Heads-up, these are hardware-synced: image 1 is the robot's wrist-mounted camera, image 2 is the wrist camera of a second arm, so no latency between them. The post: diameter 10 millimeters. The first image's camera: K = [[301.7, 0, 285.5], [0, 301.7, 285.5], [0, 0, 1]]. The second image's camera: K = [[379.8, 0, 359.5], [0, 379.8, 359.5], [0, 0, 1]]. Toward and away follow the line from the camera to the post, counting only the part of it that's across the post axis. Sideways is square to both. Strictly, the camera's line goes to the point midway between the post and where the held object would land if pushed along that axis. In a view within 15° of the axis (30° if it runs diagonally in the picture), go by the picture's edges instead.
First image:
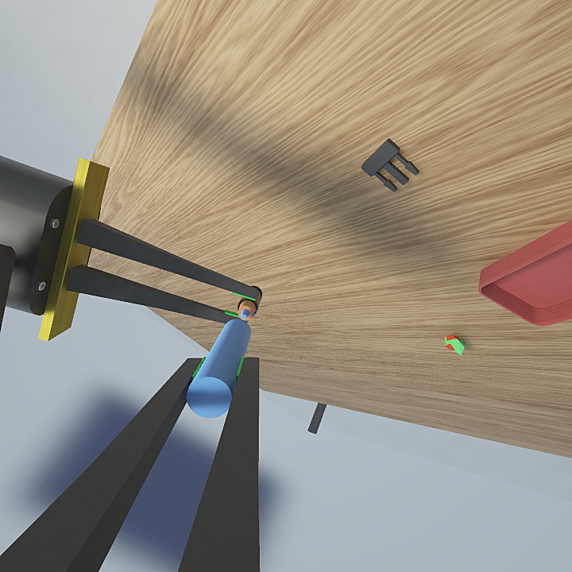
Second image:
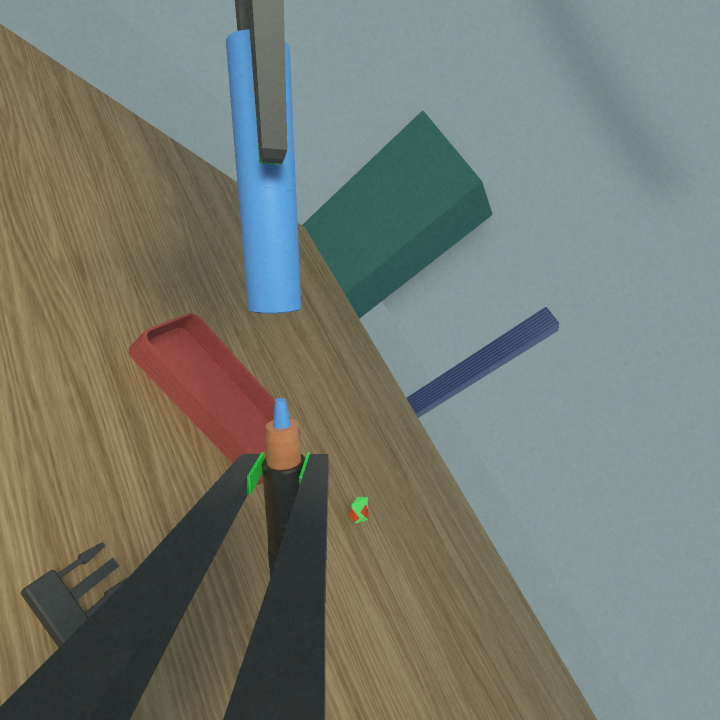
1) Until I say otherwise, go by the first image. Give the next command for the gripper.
It's lined up and straight, so guide it straight on.
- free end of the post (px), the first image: [243, 316]
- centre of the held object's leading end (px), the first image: [237, 332]
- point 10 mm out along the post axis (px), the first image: [241, 322]
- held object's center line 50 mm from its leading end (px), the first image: [214, 384]
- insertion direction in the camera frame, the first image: [-0.01, -0.19, 0.98]
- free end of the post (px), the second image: [280, 400]
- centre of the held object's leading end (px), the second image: [274, 309]
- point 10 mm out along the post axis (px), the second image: [278, 365]
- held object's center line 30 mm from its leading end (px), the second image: [267, 184]
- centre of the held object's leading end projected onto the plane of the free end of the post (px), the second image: [280, 400]
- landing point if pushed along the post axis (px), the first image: [243, 316]
